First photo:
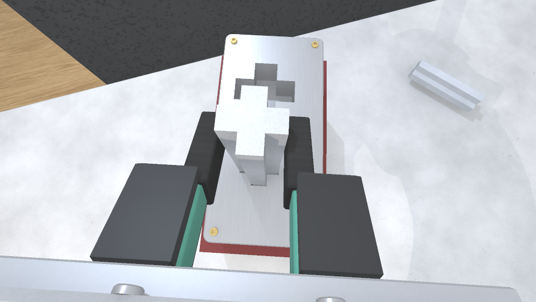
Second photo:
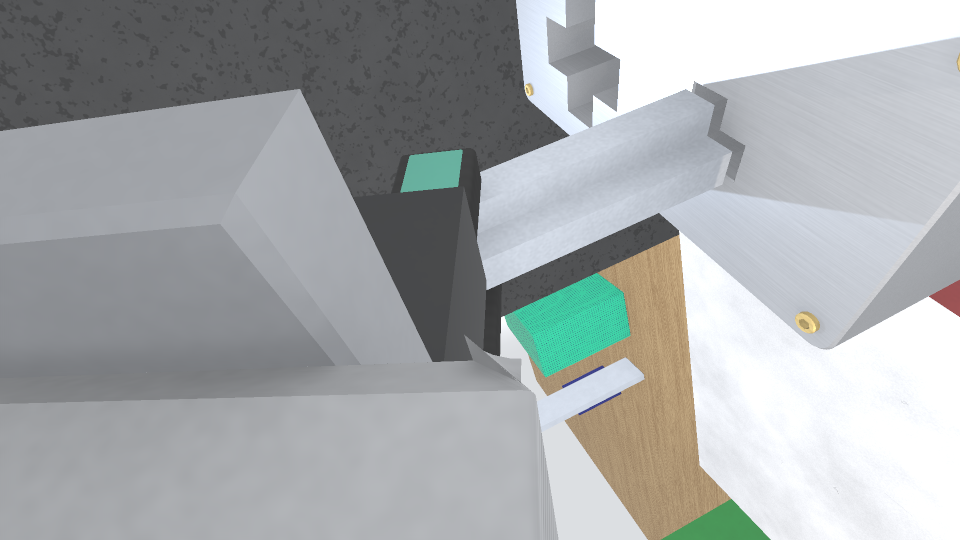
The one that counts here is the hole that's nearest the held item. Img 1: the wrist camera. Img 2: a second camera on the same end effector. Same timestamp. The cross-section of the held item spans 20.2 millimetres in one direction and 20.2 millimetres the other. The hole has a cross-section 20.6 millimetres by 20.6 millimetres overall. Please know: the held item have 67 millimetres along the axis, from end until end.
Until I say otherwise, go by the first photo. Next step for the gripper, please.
It's lined up and straight, so slide it straight in.
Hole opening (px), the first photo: (259, 166)
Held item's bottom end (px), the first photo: (259, 165)
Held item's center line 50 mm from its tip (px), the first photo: (255, 137)
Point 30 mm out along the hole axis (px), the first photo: (257, 153)
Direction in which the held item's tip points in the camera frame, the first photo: [0.00, 0.24, 0.97]
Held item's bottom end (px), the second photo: (689, 143)
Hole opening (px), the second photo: (698, 139)
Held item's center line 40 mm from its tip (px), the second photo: (513, 218)
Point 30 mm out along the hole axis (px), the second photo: (569, 194)
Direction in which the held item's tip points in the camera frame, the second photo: [0.91, -0.40, 0.15]
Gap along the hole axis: 2 mm
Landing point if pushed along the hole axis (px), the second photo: (698, 139)
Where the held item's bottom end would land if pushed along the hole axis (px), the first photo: (259, 166)
